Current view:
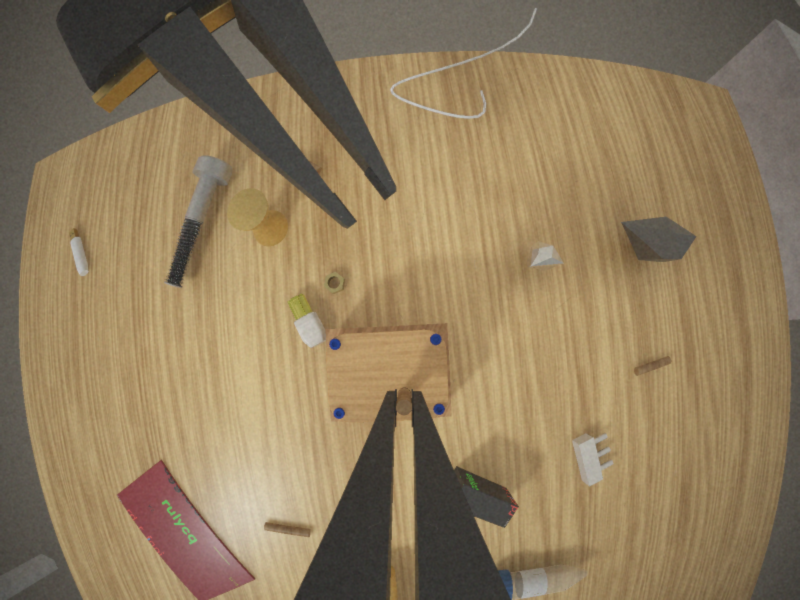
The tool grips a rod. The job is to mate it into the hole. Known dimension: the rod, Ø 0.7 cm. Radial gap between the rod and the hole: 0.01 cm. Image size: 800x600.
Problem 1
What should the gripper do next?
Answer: It's lined up and straight, so guide it straight in.
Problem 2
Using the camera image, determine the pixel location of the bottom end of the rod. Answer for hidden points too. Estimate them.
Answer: [404, 394]
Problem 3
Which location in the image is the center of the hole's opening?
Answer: [404, 394]
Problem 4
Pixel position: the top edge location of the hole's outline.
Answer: [404, 387]
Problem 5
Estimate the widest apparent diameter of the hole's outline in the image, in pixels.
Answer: 14
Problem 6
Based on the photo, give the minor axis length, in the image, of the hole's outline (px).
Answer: 13
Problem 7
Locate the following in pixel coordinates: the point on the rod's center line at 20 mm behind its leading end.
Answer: [404, 401]
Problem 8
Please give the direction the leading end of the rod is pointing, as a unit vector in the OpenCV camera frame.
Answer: [0.01, 0.09, 1.00]
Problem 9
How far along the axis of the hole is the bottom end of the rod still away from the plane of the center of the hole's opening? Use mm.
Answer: Can't tell exactly when looking along the axis: about 0 to 17 mm. A look from the side would help.
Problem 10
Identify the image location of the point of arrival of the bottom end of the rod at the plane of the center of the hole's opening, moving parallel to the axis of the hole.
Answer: [404, 394]
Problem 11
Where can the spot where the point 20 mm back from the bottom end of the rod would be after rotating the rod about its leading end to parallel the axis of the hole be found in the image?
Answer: [404, 401]
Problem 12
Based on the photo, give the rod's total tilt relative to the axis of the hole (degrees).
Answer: 0
